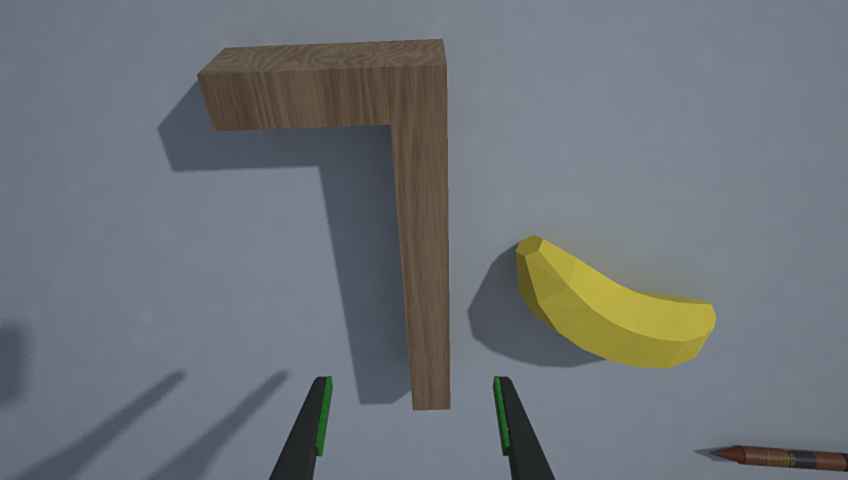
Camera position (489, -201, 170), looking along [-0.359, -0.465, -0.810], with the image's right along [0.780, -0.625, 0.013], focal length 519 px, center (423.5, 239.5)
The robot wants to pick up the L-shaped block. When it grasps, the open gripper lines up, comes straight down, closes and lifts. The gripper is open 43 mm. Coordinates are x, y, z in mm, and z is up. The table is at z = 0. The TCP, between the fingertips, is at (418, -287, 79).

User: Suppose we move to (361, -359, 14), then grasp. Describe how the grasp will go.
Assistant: The fingers miss it, and close on air.

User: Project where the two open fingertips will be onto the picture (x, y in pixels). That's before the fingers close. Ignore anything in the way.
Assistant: (373, 394) and (463, 394)

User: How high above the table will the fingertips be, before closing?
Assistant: 14 mm
